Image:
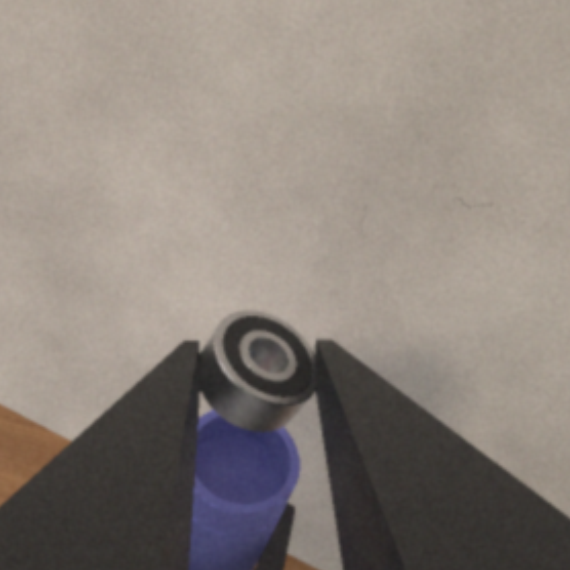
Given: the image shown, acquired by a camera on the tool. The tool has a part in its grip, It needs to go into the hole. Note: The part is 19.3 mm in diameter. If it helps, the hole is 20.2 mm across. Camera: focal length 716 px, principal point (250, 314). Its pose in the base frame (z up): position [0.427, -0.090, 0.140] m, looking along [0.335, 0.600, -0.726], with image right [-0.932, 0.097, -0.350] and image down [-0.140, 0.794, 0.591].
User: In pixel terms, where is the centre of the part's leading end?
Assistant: (248, 382)

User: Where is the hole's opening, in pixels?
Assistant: (241, 456)

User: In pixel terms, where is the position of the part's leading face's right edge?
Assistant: (296, 408)

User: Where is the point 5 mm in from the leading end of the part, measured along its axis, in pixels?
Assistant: (260, 366)

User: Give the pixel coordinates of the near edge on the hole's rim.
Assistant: (226, 500)

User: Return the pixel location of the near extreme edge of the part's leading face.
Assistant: (234, 425)

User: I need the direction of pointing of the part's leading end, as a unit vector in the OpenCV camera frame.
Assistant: [-0.42, 0.62, 0.66]

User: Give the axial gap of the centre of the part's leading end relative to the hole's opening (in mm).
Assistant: 26 mm

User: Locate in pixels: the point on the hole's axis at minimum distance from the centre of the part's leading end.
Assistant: (267, 384)

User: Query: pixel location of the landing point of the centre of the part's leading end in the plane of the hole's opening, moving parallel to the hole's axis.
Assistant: (224, 456)

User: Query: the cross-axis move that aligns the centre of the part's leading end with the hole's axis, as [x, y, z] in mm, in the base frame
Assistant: [-2.9, 0.9, -1.4]

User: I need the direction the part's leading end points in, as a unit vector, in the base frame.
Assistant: [0.53, 0.85, 0.04]

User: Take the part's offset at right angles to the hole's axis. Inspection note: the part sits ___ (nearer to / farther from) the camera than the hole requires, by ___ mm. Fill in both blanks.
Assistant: Nearer to, 1 mm

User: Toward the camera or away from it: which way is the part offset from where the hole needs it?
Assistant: Toward

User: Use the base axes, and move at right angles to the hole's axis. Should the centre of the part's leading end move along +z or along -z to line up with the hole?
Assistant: -z

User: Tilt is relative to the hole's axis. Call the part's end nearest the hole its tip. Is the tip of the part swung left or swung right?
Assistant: It's swung left.

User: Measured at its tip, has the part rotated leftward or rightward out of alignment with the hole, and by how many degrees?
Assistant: Leftward, 13°
